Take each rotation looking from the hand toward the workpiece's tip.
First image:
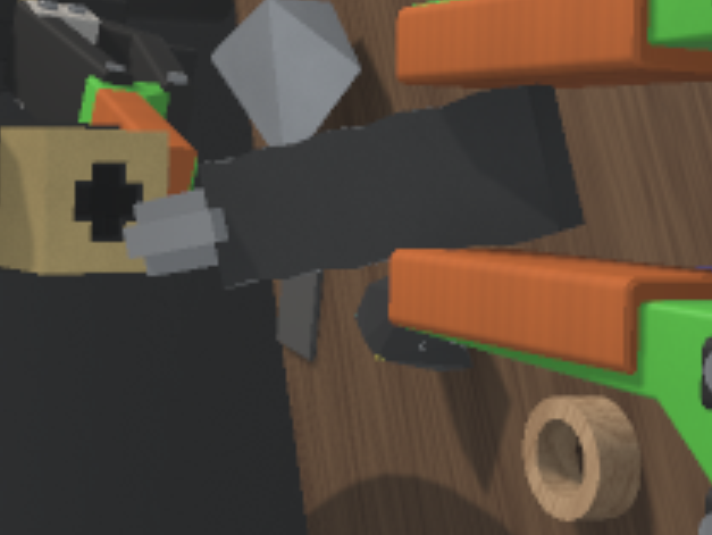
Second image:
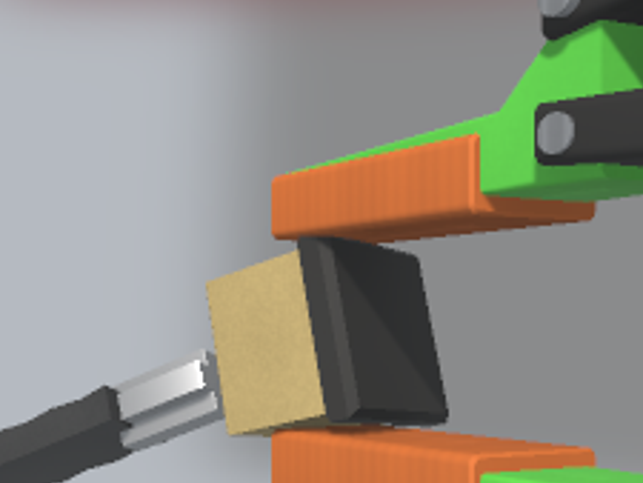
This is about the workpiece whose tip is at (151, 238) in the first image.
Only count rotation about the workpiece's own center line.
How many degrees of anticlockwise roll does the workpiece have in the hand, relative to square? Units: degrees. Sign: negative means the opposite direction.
+7
